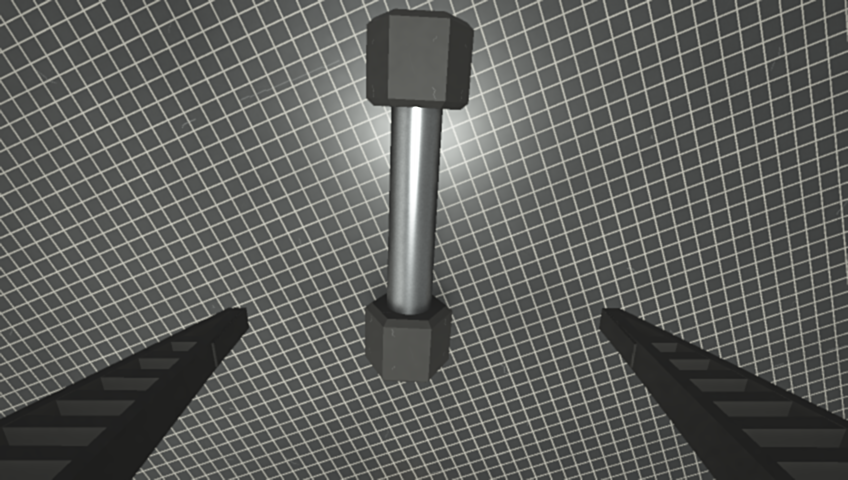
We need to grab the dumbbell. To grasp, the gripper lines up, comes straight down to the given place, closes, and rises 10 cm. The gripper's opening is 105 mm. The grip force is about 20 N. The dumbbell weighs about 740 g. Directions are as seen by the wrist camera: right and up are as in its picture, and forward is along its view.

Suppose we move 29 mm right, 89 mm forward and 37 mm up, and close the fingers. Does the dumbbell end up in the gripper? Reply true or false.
true

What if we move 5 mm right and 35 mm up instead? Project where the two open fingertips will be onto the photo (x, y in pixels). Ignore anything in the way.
[265, 200] and [617, 200]

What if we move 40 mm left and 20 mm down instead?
[112, 386] and [464, 386]

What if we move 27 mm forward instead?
[280, 303] and [567, 303]

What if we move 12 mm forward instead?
[263, 310] and [584, 311]

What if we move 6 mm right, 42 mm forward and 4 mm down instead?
[309, 307] and [570, 307]

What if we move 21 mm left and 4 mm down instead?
[179, 331] and [531, 332]

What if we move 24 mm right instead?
[328, 317] and [680, 318]

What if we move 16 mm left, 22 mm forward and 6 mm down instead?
[230, 323] and [528, 324]
